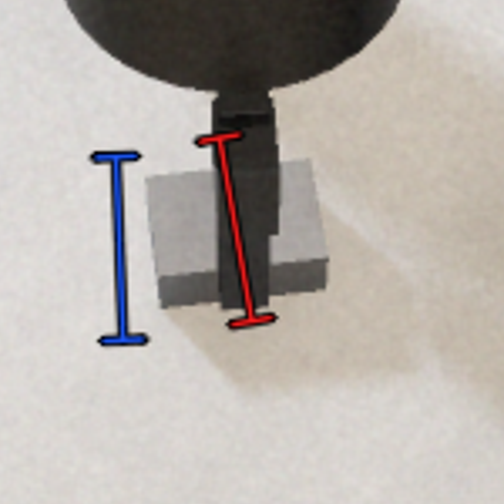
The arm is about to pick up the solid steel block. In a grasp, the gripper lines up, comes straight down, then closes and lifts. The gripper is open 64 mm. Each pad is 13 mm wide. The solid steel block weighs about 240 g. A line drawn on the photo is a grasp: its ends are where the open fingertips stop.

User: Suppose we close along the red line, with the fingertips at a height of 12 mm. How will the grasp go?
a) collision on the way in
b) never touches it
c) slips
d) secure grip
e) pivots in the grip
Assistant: d
